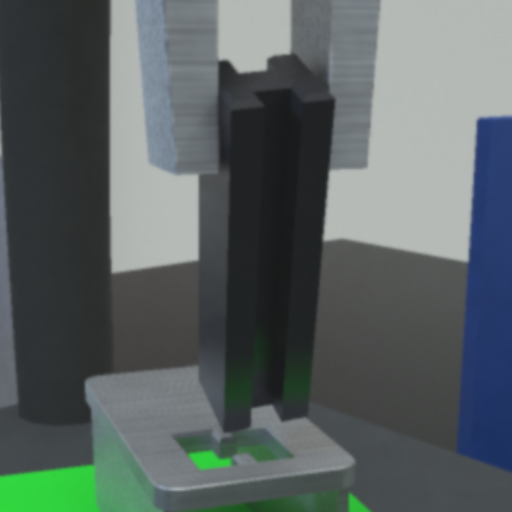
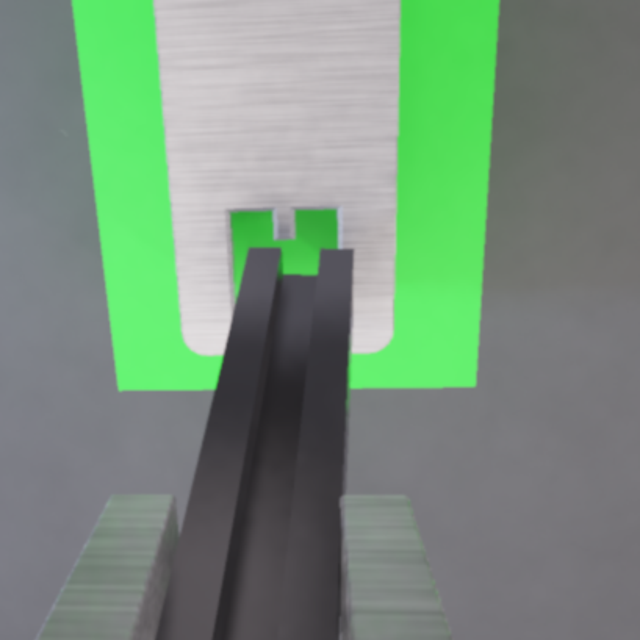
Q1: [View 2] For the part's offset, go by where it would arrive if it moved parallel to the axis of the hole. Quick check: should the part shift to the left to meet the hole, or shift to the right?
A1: It should shift to the left.

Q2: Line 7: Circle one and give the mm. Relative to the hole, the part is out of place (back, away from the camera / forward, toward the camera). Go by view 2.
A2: Back, away from the camera, 1 mm

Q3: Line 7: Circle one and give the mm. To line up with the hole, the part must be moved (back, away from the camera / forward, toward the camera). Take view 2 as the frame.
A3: Forward, toward the camera, 1 mm

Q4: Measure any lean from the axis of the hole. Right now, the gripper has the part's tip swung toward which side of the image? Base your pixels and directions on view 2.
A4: Right

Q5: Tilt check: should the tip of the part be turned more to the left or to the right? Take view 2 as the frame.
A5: left

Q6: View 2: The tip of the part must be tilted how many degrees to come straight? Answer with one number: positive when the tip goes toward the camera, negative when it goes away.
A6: -21.5°

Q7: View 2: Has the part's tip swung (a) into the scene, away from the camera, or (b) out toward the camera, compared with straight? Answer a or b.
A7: b
